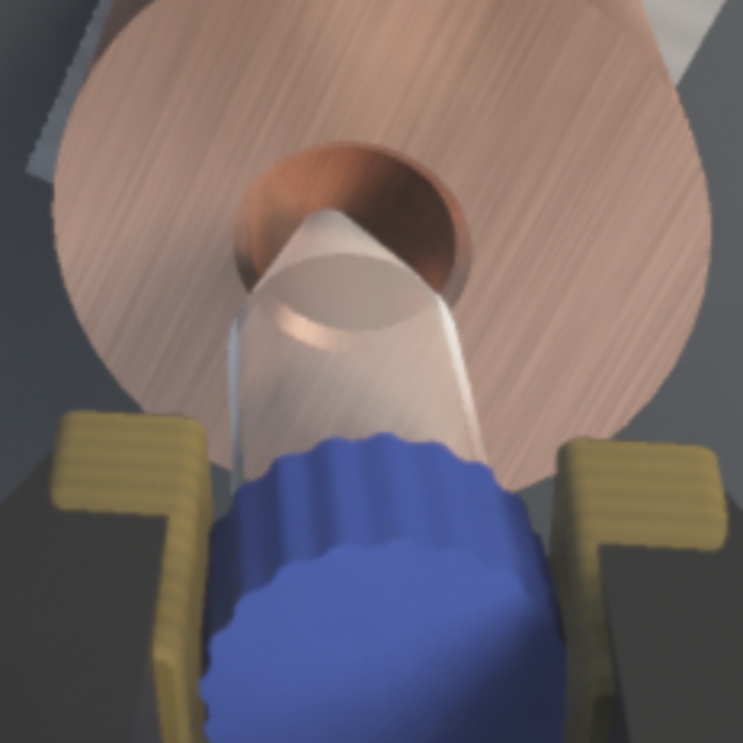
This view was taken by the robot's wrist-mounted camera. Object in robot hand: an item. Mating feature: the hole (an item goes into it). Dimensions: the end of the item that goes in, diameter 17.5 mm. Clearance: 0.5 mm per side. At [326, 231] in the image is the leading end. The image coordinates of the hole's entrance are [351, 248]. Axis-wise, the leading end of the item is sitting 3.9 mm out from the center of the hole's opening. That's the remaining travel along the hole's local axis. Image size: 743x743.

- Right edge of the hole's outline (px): [457, 257]
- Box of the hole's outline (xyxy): [247, 155, 457, 339]
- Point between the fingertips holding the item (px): [379, 525]
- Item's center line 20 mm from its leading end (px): [347, 391]
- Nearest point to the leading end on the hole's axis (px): [350, 274]
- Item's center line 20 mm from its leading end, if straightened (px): [318, 385]
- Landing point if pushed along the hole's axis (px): [328, 206]
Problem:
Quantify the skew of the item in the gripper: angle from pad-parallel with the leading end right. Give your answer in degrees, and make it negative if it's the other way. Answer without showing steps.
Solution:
-6.2
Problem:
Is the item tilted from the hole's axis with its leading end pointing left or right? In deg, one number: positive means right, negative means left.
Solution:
-6.2
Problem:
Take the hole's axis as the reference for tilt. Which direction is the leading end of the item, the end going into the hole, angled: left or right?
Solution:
left
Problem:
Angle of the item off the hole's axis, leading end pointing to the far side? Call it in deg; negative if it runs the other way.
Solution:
-1.0
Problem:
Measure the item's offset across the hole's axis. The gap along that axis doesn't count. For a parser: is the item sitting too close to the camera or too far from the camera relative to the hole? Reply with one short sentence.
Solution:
It is too close to the camera.
